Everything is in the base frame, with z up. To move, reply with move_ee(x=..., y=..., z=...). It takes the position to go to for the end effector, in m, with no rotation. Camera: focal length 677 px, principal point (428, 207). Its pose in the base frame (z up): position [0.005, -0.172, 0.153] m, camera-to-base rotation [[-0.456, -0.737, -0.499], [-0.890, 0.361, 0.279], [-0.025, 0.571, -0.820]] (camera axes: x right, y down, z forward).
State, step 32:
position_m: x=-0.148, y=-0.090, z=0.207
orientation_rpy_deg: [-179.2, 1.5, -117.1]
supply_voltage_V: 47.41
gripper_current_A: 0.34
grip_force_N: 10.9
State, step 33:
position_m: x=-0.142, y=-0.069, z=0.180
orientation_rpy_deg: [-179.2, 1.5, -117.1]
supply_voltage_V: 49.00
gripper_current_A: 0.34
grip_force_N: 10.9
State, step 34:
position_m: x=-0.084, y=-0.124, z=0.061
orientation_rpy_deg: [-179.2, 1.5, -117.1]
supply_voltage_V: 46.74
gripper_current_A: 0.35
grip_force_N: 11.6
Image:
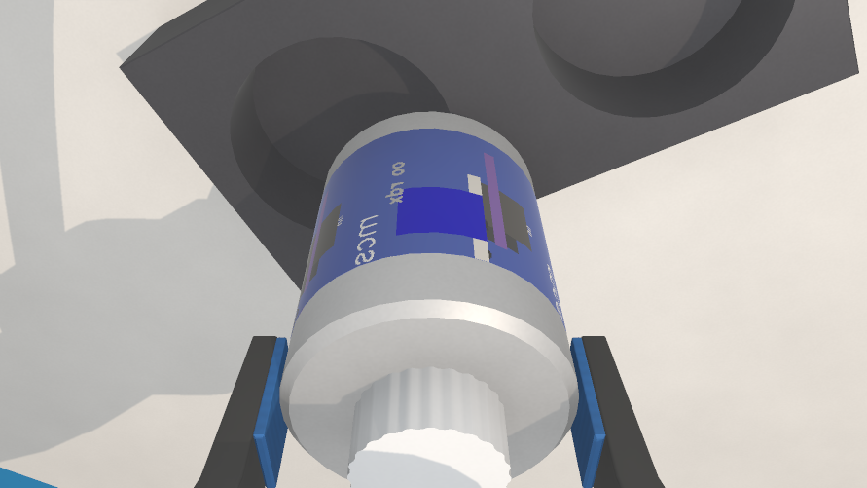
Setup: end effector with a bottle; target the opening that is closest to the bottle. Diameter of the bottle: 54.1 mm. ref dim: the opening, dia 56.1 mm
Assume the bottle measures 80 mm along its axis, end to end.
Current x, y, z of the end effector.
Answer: x=-0.084, y=-0.124, z=0.061
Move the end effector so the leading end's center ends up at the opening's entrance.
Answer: move_ee(x=-0.060, y=-0.112, z=0.060)
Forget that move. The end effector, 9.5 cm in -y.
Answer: move_ee(x=-0.084, y=-0.219, z=0.061)
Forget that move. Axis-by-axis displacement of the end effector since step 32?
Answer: x=0.064, y=-0.034, z=-0.146
